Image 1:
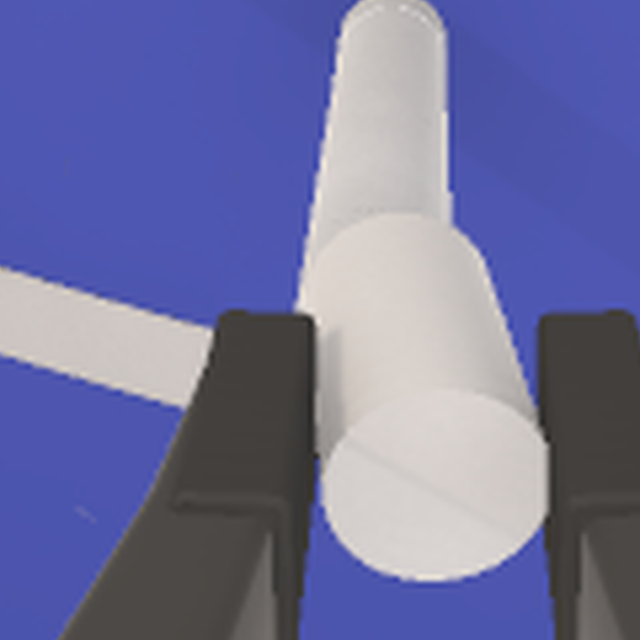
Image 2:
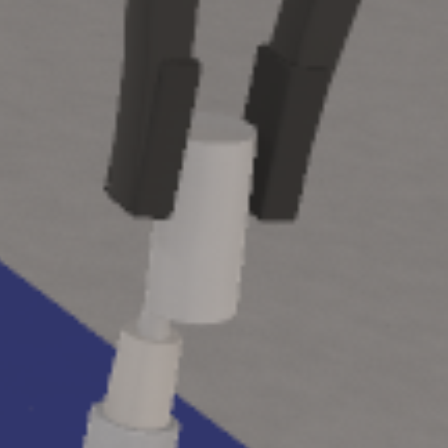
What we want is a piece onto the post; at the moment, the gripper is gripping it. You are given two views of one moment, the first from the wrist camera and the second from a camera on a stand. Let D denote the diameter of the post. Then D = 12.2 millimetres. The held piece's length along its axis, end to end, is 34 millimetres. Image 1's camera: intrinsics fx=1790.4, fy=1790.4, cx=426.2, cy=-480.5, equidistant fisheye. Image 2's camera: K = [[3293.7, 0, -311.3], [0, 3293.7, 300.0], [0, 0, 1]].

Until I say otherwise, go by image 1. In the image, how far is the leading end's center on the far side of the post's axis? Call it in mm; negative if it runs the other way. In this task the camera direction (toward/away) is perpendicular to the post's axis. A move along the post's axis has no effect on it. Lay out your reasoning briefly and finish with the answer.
Image 1: leading end at (397, 294), post at (365, 458)
Image 2: leading end at (190, 307), post at (163, 276)
Let g be the gap along the axis, d the offset away from image 1's camera, and s the offset to the right in image 1
s ≈ 2.1 mm
In image 1 it looks -14.6 mm out along the axis: 0.5 g + 0.87 d - 0.01 s = -14.6
In image 2 it looks -4.4 mm out along the axis: 0.95 g + 0.29 d - 0.14 s = -4.4
Solving: g = 1.0 mm, d = -17.3 mm
Final answer: -17.3
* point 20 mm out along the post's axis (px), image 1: (357, 577)
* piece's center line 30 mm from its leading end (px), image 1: (433, 463)
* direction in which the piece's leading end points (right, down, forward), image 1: [-0.10, 0.00, 1.00]
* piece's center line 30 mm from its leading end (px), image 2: (208, 147)
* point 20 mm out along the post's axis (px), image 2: (184, 173)
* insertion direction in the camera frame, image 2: [-0.14, 0.93, 0.35]
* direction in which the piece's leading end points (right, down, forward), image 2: [-0.04, 0.92, 0.38]
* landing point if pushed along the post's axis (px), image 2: (189, 312)
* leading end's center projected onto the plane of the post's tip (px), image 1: (398, 290)
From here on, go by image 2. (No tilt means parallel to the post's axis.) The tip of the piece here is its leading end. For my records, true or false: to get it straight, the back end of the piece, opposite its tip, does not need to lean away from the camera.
False
